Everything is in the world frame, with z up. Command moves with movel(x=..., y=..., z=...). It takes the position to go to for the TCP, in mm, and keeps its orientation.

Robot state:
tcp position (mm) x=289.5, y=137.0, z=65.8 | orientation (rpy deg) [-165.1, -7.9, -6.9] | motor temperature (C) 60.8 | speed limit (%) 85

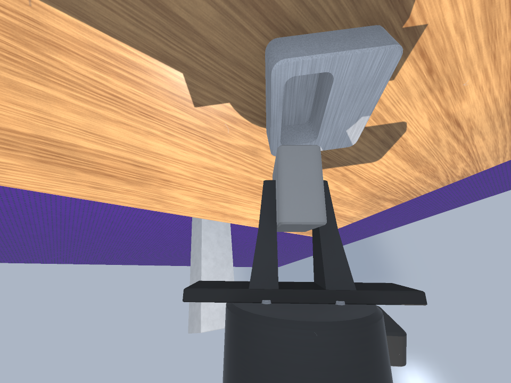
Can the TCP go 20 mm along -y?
movel(x=289.5, y=117.0, z=65.8)
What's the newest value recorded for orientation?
[-165.1, -7.9, -6.9]
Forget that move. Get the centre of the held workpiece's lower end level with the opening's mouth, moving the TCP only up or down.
movel(x=289.5, y=137.0, z=36.4)
